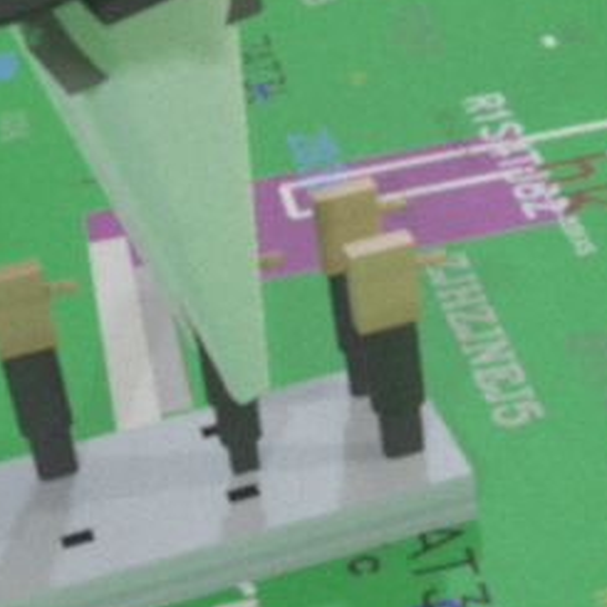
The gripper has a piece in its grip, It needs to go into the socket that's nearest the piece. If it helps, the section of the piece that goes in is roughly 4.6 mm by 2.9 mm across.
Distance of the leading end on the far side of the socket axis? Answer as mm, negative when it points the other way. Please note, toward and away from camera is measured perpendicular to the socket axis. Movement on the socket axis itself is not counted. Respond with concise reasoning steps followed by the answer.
Leading end at (245, 467), socket at (243, 493)
Gap along the axis ≈ 1.4 mm
Pushed straight in, it lands at (246, 474)
Its miss has a component of 18.0 px away from the camera
Scale that way ≈ 3.69 px/mm
Offset = 18.0 / 3.69 = 4.9 mm
Answer: 4.9
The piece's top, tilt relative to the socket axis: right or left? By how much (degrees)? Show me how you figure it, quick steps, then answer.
Leading end at (245, 467)
10 mm back along its center line: (238, 423)
If it were straight, that would be at (236, 417)
The difference has a component of 1.5 px right
At about 6.28 px/mm, that's 1.5 / 6.28 = 0.2 mm
Its top leans asin(0.2 / 10) = 1° that way, so its leading end points left
Answer: right, 1 degree
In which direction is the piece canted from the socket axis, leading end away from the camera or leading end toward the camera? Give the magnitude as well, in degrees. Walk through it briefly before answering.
If it were straight, the piece would be seen about 54° from end-on
It's seen about 45° from end-on
Its top leans 54 - 45 = 9° toward the camera, so its leading end points away from the camera
Answer: away, 9 degrees
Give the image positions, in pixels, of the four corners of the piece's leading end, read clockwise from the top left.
(229, 465), (256, 457), (261, 469), (233, 477)
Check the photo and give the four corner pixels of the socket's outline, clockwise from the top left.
(224, 491), (256, 482), (261, 495), (229, 503)
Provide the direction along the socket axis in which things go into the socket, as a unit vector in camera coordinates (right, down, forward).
[0.12, 0.82, 0.56]
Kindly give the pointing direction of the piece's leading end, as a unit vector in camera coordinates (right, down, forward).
[0.08, 0.72, 0.69]
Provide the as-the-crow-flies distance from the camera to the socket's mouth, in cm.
30.1 cm
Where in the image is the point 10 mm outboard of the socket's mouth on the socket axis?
(233, 443)
